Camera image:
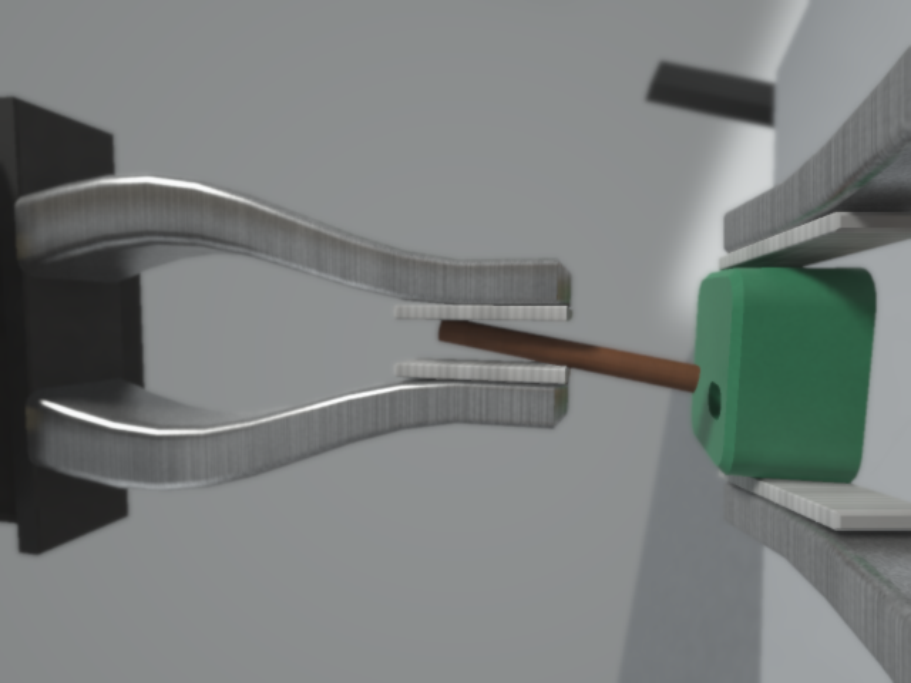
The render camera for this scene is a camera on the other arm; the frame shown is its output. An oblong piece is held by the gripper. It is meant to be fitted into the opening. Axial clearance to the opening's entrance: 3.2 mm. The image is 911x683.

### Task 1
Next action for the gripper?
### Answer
Swing the oblong piece's tail end 10 deg down in the image, pivoting on its tip. Turn it 3 deg clockwise, as seen from its tail end. Move the oblong piece 0.003 m down in the image. Then slide it straight in.
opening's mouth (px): (714, 400)
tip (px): (693, 378)
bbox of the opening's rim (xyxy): [708, 381, 721, 420]
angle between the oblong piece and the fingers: 10 deg
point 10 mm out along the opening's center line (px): (648, 397)
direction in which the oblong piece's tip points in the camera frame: [0.95, 0.20, -0.22]
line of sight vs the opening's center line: 78 deg
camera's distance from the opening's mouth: 9.5 cm
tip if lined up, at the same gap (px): (692, 399)
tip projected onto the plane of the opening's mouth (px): (715, 379)
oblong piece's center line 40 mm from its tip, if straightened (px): (452, 369)
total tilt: 10 deg
